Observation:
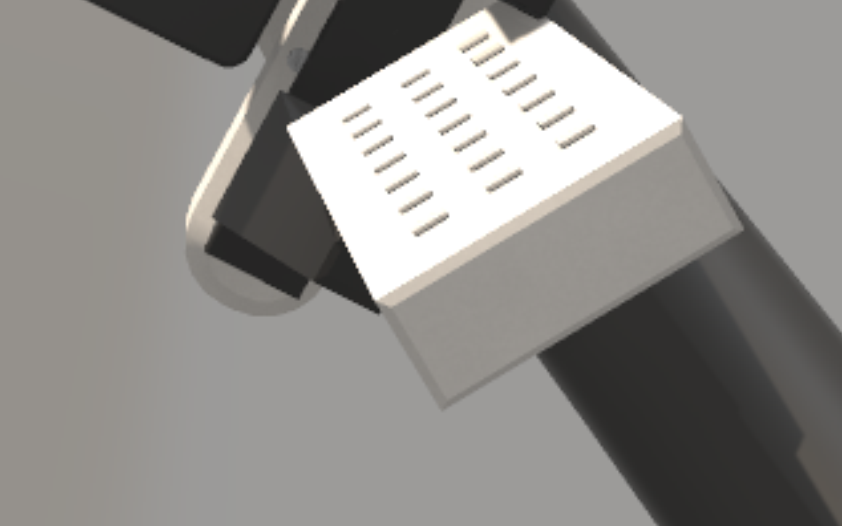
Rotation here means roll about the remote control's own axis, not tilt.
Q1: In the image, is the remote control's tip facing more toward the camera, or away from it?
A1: Toward

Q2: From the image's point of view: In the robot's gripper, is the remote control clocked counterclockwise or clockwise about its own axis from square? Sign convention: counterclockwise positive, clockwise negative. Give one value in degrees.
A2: -32

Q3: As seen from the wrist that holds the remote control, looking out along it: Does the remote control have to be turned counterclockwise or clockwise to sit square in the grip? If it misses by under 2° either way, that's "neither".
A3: Clockwise

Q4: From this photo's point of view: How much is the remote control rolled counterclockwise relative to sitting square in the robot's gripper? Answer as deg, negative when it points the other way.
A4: -32

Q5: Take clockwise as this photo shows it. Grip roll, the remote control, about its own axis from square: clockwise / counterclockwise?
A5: Clockwise
